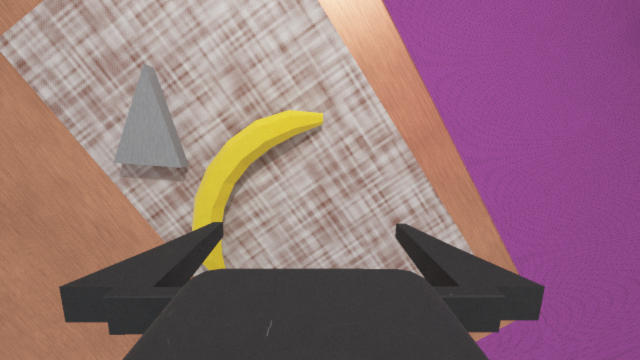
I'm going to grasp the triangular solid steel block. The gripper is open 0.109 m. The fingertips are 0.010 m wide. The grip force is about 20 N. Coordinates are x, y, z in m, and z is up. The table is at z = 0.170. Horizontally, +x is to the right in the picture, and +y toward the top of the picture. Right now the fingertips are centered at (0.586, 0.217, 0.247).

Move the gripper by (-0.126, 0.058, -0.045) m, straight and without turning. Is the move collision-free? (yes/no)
yes

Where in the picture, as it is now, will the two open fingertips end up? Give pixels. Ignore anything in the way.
(65, 133) and (214, 136)

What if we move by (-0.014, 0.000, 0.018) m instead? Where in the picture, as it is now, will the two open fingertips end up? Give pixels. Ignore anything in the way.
(187, 240) and (380, 241)

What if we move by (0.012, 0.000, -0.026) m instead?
(252, 215) and (401, 216)

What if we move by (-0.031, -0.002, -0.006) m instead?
(177, 228) and (345, 229)

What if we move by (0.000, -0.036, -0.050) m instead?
(245, 248) and (375, 248)
